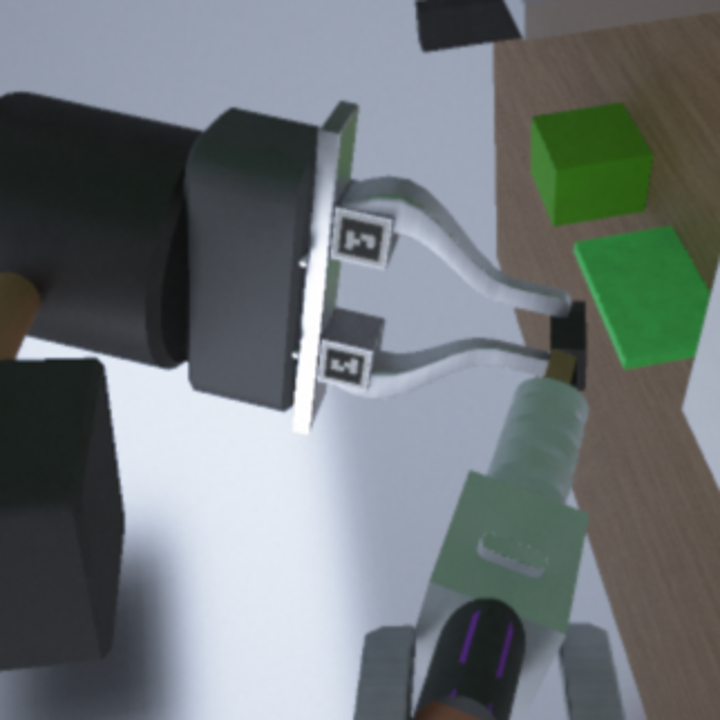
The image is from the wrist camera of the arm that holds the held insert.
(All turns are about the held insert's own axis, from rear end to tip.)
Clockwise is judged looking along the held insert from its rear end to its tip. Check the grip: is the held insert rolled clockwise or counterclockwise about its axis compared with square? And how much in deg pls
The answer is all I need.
clockwise, 14°
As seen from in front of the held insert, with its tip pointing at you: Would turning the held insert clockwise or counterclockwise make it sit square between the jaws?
clockwise
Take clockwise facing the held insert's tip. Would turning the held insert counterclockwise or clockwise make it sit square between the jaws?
clockwise
